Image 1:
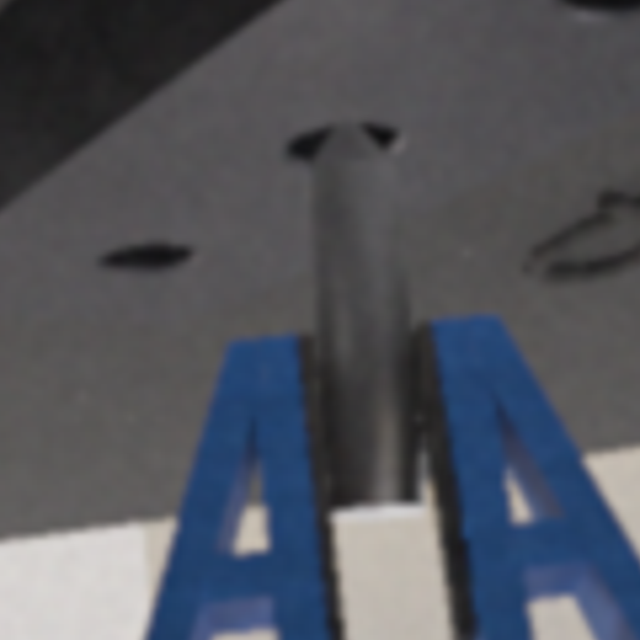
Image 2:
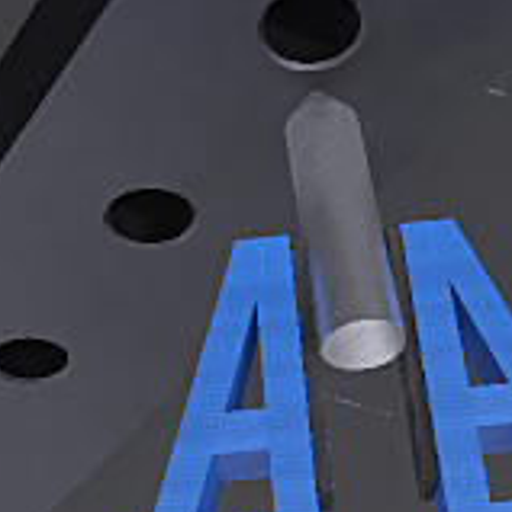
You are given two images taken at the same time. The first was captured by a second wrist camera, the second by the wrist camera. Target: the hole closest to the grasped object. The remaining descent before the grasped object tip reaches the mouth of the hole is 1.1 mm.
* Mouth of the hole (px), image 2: (312, 29)
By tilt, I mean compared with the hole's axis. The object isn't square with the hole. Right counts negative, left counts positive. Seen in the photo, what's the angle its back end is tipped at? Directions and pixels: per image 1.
2°
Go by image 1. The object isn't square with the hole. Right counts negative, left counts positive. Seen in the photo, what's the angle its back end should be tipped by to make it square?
-2°
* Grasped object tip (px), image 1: (346, 124)
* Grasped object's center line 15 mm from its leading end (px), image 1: (362, 317)
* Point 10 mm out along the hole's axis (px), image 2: (323, 104)
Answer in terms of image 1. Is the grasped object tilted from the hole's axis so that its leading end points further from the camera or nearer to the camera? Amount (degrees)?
0 deg
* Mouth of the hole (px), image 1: (342, 147)
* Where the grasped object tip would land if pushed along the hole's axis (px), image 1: (345, 111)
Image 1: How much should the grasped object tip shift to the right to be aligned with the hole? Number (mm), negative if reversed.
-0.5
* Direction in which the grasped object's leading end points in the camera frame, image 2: [-0.13, -0.76, 0.64]
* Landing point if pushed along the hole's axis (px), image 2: (314, 89)
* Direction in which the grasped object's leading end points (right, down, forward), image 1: [-0.07, -0.97, 0.25]
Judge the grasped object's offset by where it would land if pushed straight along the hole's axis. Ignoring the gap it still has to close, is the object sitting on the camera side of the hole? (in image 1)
Yes
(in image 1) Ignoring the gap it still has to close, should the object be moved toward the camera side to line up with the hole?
No
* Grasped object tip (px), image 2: (316, 97)
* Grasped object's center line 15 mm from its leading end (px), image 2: (338, 213)
